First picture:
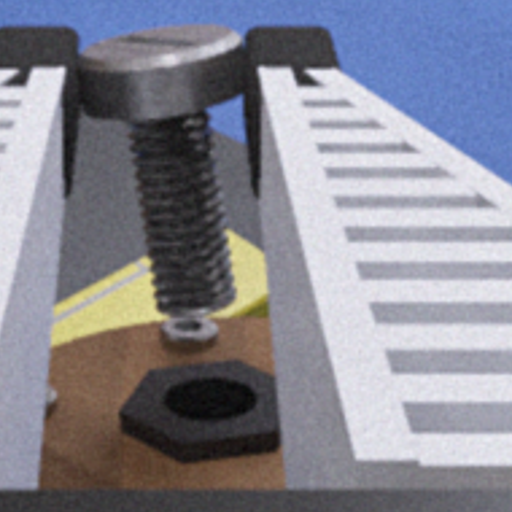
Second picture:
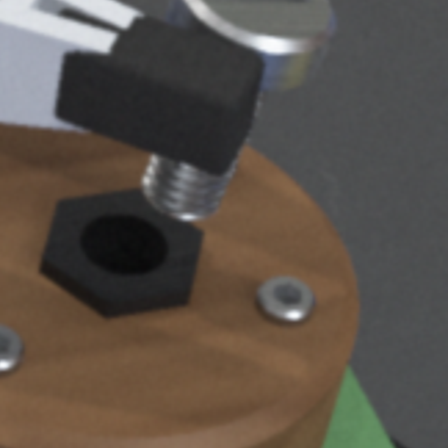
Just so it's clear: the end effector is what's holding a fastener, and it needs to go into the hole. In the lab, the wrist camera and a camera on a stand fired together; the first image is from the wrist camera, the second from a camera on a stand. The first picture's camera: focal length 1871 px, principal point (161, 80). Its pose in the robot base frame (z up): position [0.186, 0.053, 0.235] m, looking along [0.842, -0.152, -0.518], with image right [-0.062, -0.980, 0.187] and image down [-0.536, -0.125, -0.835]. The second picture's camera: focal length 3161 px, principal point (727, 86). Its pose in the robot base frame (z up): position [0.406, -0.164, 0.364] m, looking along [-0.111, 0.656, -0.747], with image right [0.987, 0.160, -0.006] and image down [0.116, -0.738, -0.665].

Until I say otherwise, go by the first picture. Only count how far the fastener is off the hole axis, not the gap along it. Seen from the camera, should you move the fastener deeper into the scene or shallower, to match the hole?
Shallower

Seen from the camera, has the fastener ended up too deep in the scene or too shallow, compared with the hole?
Too deep

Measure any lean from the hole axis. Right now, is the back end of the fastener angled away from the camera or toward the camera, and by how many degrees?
Away from the camera, 5 degrees

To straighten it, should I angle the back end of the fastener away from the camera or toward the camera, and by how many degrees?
Toward the camera, 5 degrees

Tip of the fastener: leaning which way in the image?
Right

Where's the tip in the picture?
(196, 304)

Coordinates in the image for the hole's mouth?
(210, 399)

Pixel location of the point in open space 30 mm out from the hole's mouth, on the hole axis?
(203, 88)

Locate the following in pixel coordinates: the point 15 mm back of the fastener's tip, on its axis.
(173, 148)

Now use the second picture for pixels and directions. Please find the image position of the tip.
(180, 196)

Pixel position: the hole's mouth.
(124, 244)

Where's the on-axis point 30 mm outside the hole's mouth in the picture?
(177, 14)

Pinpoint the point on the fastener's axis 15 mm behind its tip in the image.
(227, 77)

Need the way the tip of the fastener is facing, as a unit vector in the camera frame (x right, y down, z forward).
[-0.39, 0.77, 0.51]

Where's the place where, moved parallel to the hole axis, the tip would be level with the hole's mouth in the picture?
(166, 252)

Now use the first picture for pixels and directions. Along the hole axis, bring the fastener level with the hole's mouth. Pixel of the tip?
(198, 379)

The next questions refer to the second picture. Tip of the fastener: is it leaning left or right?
Left.

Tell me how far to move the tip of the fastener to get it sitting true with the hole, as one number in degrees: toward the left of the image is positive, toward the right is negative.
-7°
